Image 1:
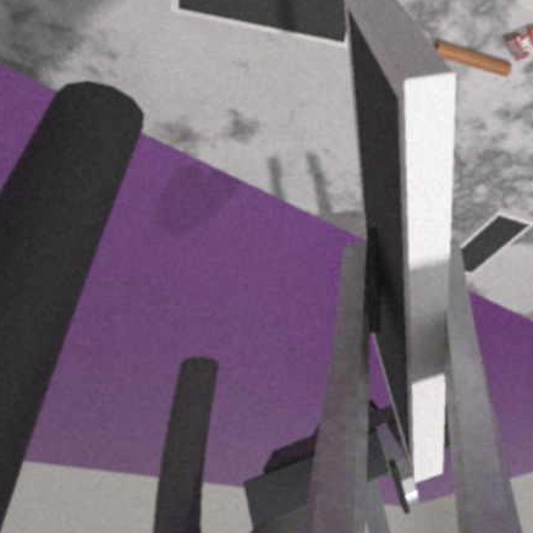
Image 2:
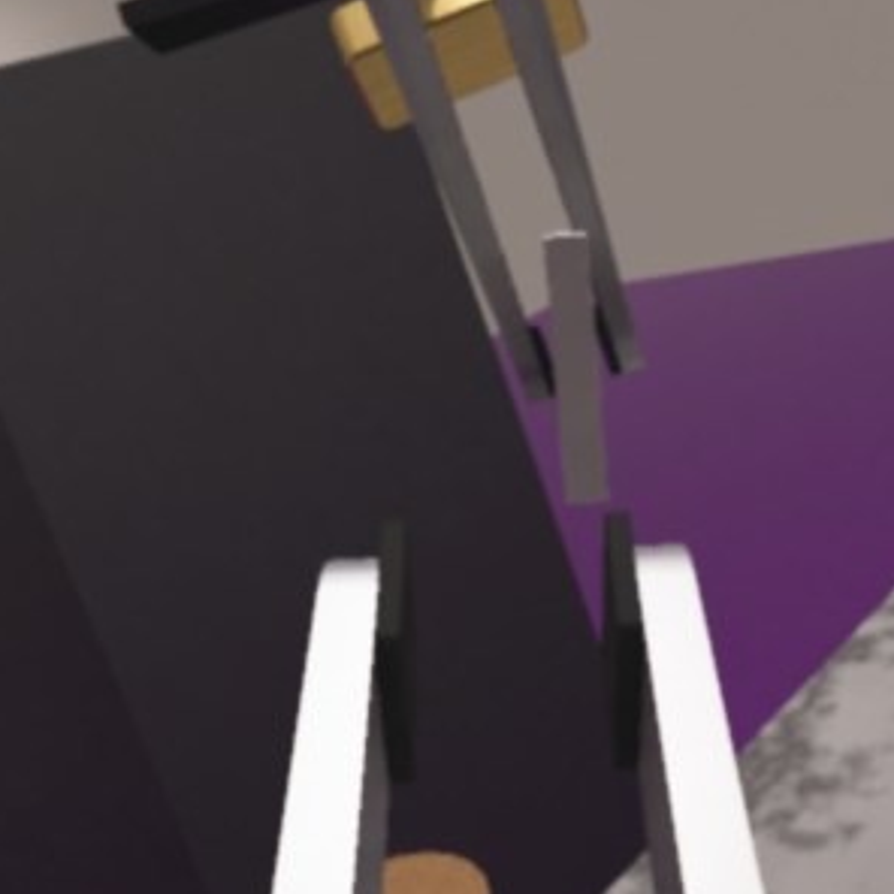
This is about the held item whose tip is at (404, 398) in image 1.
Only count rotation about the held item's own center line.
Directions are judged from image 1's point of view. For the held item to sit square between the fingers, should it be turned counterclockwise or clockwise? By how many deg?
clockwise, 14 degrees
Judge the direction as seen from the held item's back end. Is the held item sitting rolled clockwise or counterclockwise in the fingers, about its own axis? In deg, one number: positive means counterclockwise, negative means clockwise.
14
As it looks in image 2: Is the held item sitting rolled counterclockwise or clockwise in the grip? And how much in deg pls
clockwise, 14 degrees
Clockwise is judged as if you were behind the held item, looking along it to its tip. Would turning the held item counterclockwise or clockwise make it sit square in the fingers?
clockwise
